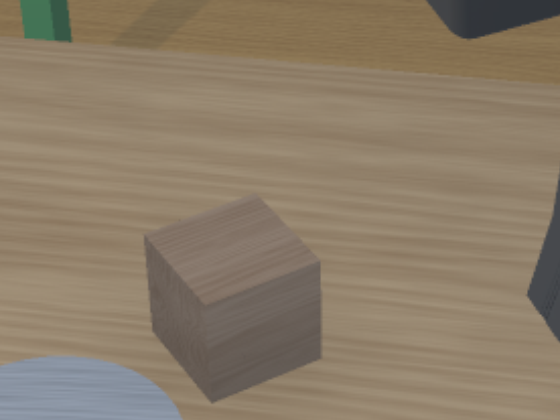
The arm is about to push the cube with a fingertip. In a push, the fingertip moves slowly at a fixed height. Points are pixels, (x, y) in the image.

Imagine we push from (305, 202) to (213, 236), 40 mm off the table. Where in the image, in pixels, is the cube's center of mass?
(233, 297)

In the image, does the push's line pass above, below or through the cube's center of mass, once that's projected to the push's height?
Above it

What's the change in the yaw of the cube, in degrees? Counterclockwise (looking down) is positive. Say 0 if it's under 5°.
24
